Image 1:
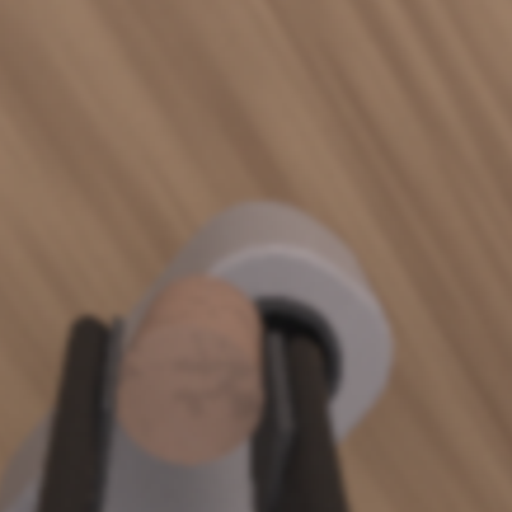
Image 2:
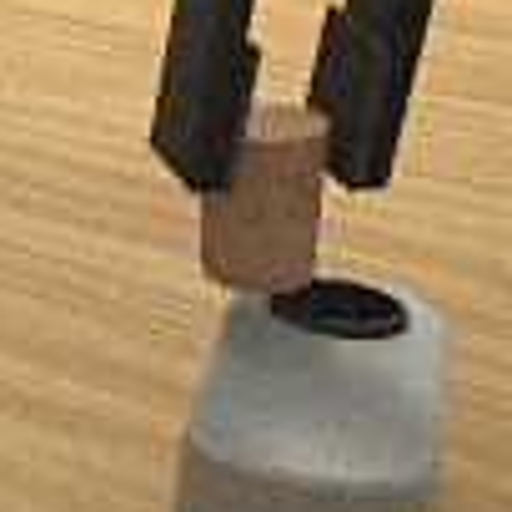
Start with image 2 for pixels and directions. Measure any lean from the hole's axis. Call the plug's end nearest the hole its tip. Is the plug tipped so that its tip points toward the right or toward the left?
Its tip points toward the right.

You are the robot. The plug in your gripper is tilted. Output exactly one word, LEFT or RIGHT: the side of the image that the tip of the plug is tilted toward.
RIGHT

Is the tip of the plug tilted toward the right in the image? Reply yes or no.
yes

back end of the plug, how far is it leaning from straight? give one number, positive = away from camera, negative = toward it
-3°

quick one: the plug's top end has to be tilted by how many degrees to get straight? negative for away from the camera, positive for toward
-3°

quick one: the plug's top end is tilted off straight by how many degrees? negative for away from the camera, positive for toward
+3°

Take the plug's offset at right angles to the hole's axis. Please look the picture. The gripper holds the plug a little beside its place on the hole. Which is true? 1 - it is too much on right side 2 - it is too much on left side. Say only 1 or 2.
2

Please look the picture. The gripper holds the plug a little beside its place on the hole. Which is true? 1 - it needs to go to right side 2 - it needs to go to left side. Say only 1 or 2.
1

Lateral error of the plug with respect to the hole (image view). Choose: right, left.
Left
